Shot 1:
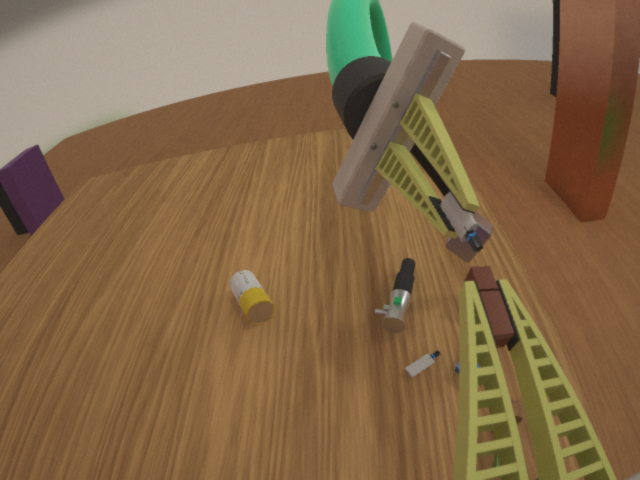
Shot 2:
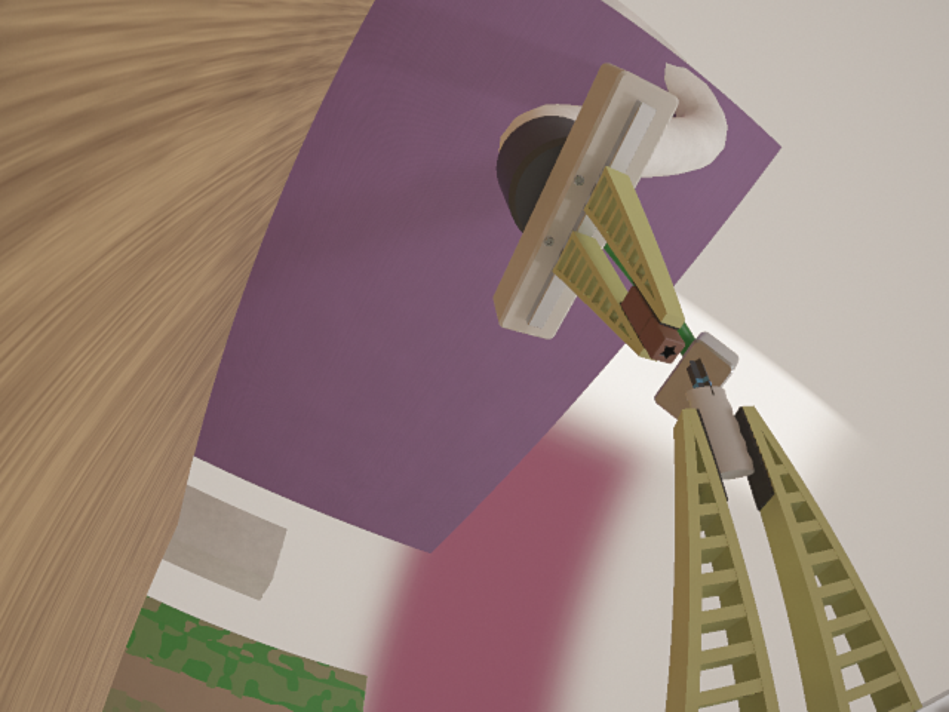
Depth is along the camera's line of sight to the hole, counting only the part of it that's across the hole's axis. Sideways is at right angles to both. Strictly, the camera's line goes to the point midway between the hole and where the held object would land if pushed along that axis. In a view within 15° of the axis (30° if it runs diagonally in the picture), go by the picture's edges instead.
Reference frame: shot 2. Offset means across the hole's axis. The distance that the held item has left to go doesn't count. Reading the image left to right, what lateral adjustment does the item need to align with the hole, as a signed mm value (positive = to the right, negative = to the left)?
-5 mm
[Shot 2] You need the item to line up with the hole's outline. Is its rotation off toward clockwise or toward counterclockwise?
It's off toward counterclockwise.
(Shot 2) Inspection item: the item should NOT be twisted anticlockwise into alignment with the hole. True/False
True
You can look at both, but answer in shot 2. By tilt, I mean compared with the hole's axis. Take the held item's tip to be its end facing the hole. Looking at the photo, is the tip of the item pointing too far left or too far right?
It's pointing too far right.
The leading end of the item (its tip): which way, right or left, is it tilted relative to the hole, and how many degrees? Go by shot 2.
Right, 8°
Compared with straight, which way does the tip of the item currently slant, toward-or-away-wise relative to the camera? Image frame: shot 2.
Toward the camera
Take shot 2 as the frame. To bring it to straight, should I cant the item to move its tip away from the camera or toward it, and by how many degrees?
Tip away from the camera, 3°
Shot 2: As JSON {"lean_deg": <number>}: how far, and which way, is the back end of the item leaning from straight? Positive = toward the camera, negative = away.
{"lean_deg": -3}
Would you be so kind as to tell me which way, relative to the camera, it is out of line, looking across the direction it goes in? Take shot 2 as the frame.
Toward the camera
